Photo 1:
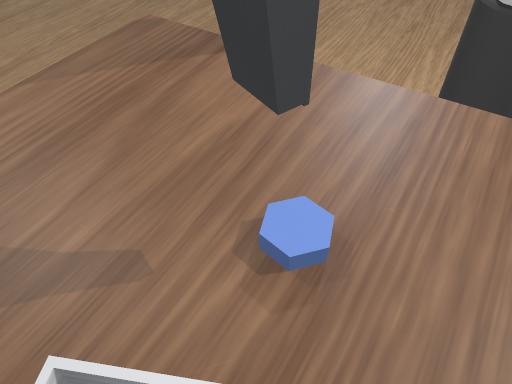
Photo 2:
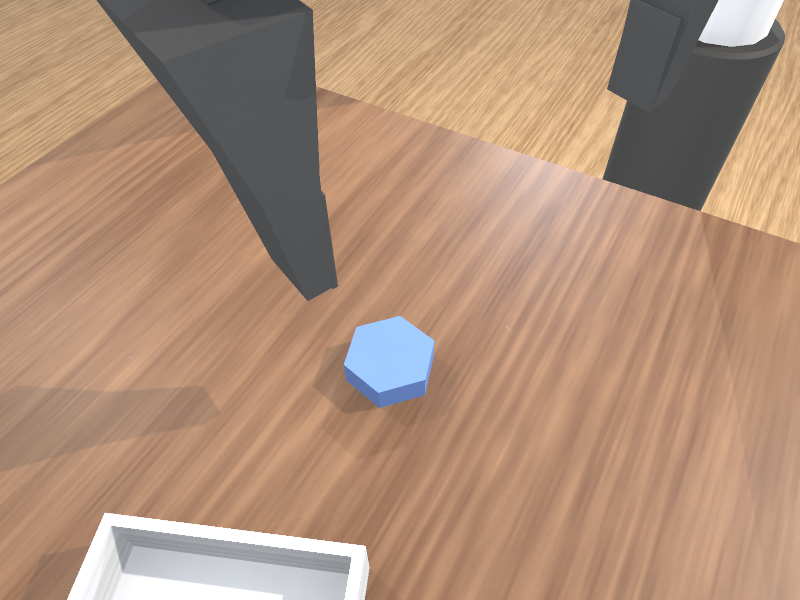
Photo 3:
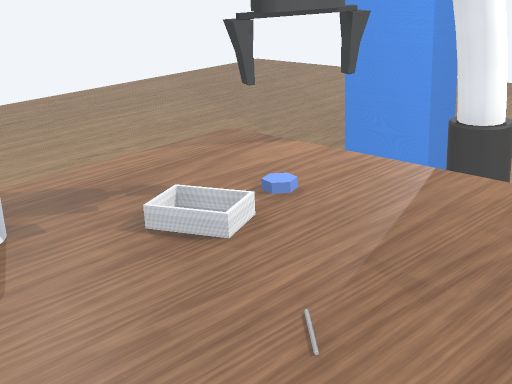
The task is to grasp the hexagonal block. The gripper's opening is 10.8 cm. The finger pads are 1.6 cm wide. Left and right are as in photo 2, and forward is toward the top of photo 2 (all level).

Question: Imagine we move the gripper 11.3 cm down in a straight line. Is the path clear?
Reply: Yes.
